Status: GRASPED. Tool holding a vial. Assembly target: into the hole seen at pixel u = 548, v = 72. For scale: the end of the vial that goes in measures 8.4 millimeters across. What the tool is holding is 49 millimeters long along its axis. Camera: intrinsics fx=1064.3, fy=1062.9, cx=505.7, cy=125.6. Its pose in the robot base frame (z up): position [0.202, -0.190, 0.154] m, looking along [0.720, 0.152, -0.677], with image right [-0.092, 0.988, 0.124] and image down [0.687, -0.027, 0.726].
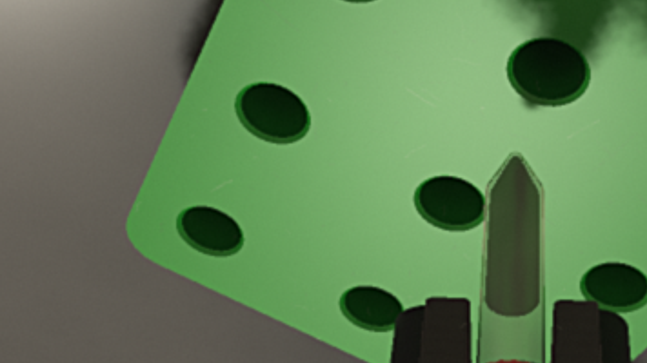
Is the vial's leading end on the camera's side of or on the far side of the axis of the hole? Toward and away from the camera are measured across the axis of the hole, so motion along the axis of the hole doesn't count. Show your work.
Tip at (515, 157), hole at (548, 72)
Gap along the axis ≈ 7.1 mm
Pushed straight in, it lands at (522, 127)
Its miss has a component of 59.2 px away from the camera
Scale that way ≈ 5.28 px/mm
Offset = 59.2 / 5.28 = 11.2 mm
=> far side

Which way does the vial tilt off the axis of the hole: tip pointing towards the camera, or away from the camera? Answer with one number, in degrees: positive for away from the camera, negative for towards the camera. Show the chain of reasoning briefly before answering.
If it were straight, the vial would be seen about 41° from end-on
It's seen about 42° from end-on
Its tail end leans 42 - 41 = 1° away from the camera, so its tip points towards the camera
=> -1

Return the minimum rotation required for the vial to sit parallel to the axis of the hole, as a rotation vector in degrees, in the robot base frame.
[8, -1, 1]

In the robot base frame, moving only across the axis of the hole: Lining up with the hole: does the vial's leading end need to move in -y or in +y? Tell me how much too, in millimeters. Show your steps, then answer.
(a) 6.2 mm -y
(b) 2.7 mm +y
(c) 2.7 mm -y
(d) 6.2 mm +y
Move right ≈ 2.0 mm, along [0.04, 0.96, 0.29]
Move away from the camera ≈ -11.2 mm, along [0.99, -0.07, 0.11]
y: 2.0 × 0.96 + -11.2 × -0.07 = 2.7 mm
=> b

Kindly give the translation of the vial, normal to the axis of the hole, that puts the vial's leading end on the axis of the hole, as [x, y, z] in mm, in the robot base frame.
[-11.0, 2.8, -0.6]

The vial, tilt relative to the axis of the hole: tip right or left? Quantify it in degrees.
left, 8°

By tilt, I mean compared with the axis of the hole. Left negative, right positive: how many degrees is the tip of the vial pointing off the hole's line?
-8°
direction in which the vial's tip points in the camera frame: [0.02, -0.65, 0.76]
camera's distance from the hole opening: 15.6 cm
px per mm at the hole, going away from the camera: 5.5
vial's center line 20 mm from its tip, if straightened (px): (494, 252)
